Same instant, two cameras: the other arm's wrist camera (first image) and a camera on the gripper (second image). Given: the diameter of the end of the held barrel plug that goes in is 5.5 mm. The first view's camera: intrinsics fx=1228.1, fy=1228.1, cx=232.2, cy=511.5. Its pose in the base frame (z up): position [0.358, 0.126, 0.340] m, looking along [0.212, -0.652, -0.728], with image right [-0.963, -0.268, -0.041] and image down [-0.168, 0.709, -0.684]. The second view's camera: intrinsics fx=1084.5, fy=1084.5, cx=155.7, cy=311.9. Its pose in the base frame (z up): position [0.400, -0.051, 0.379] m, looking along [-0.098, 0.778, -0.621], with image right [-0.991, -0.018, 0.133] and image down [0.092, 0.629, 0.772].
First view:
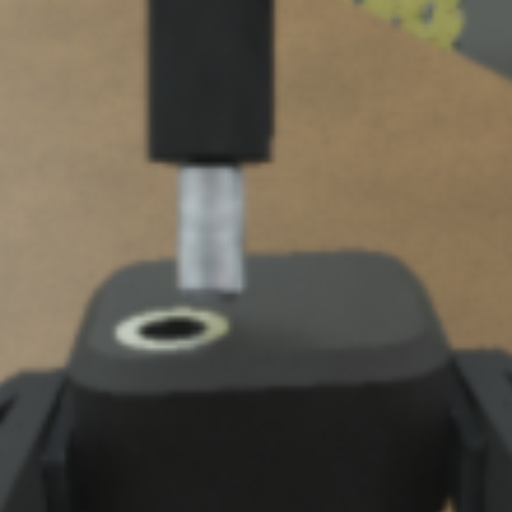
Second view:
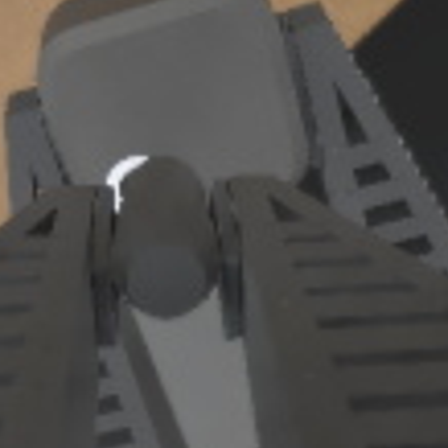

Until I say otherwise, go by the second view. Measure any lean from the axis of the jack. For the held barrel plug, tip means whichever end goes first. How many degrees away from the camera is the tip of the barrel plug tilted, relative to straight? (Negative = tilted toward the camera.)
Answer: 18°
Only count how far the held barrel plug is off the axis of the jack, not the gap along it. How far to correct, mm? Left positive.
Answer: 3 mm
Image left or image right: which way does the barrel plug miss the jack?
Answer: Image right
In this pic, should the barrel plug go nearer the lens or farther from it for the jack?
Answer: Farther
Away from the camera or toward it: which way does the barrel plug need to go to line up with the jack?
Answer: away
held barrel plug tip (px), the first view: (209, 299)
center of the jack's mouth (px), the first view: (172, 329)
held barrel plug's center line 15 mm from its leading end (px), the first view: (210, 108)
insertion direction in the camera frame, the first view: [0.05, 0.88, 0.47]
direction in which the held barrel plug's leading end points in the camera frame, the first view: [-0.01, 0.98, 0.18]
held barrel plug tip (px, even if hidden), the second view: (162, 183)
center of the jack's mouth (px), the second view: (140, 188)
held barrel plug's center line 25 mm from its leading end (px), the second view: (164, 219)
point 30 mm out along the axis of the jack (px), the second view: (146, 311)
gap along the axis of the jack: 2 mm
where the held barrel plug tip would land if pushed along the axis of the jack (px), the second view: (162, 176)
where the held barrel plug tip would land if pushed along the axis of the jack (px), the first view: (211, 324)
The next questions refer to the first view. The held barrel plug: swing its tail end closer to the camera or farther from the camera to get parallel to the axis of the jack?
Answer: closer
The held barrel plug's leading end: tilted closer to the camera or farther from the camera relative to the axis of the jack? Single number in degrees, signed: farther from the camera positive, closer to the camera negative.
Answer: -17
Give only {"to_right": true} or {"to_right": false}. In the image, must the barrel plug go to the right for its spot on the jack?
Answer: {"to_right": false}
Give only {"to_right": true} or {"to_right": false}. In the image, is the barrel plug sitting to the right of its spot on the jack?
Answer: {"to_right": true}
